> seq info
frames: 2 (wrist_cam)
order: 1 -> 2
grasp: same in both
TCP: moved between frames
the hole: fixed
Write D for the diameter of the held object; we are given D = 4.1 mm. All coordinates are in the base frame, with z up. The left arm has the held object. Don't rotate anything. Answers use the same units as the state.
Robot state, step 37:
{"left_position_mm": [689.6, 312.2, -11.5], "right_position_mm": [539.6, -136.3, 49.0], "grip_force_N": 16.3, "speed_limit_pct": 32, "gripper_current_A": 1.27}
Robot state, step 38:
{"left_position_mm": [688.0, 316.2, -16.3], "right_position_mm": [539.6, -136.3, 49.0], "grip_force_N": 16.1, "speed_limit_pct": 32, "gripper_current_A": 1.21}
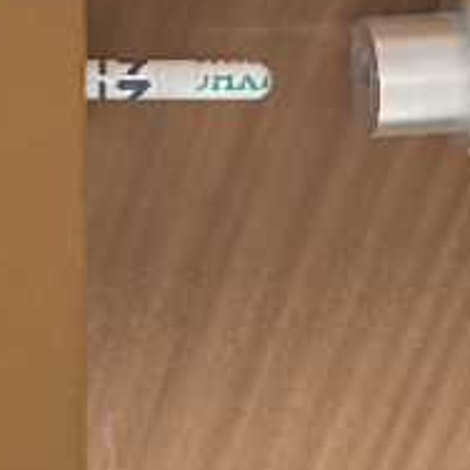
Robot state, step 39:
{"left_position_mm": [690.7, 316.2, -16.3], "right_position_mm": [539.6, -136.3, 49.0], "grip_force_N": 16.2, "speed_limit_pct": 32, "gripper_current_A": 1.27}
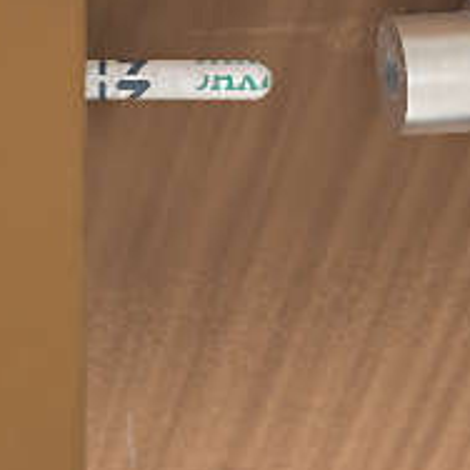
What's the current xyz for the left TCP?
[690.7, 316.2, -16.3]

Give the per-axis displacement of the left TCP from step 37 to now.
[1.1, 4.0, -4.8]
